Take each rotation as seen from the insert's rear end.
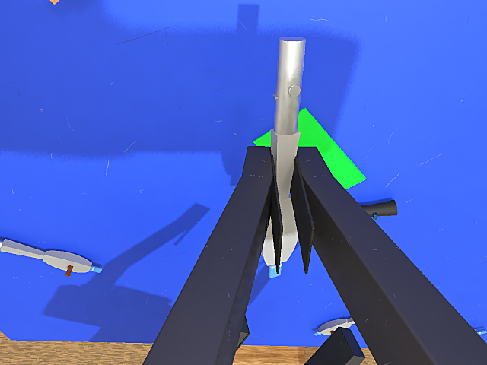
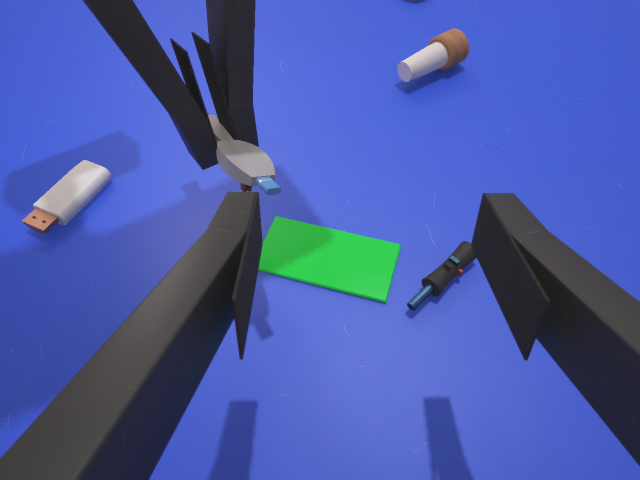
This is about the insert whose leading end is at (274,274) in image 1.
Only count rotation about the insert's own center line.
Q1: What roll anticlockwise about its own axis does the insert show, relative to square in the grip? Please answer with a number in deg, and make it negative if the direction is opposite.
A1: 20

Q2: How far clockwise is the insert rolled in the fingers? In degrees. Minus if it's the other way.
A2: -20
